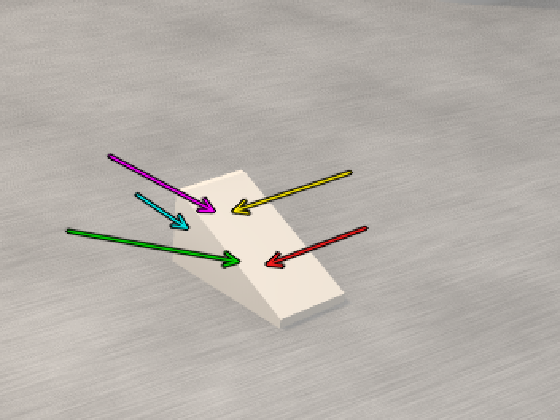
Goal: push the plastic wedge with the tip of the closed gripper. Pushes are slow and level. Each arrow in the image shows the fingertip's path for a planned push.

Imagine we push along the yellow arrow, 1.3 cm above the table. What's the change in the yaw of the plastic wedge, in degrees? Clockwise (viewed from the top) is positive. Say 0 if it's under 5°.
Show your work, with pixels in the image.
The push goes from (350, 172) to (234, 211).
In the image, it goes mostly left.
The center of mass is at (244, 248). Projected to the push's height, it's at (245, 235).
The push's line passes above the center of mass.
Pushing left, above the center of mass, turns it counterclockwise.
Answer: -33
